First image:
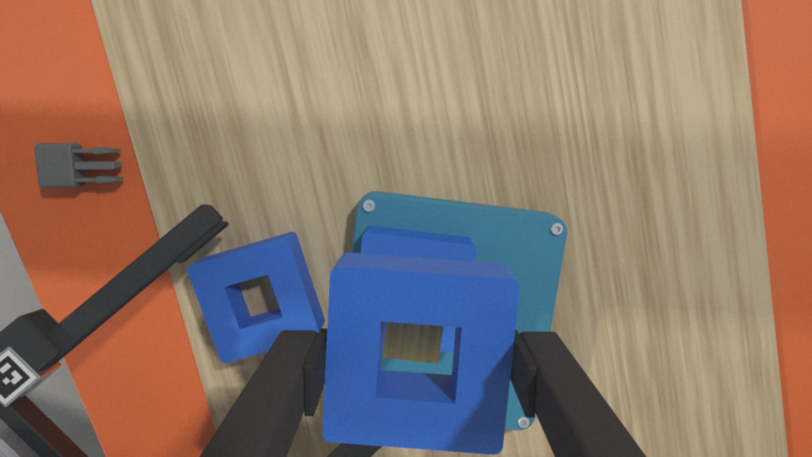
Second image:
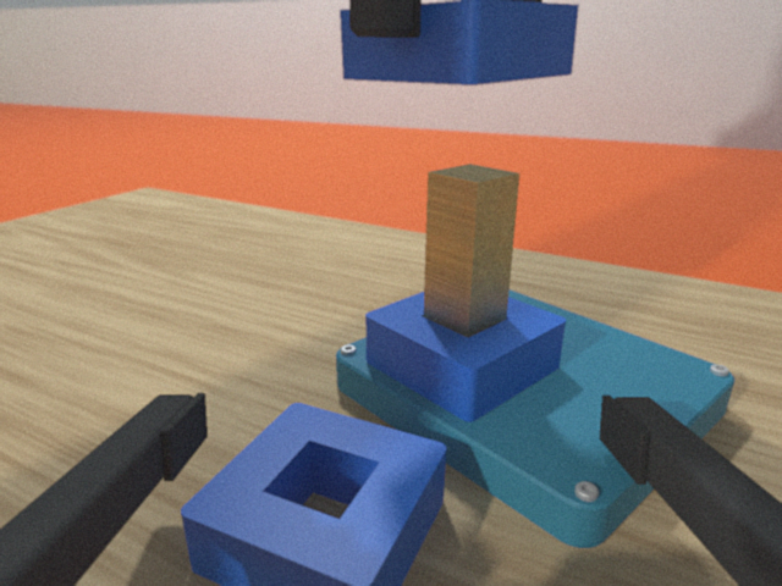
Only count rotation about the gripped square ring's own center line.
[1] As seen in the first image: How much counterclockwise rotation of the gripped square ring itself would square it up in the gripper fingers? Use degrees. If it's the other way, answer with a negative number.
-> 3.7
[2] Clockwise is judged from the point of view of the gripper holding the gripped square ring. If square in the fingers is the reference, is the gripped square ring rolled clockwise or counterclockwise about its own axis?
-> clockwise
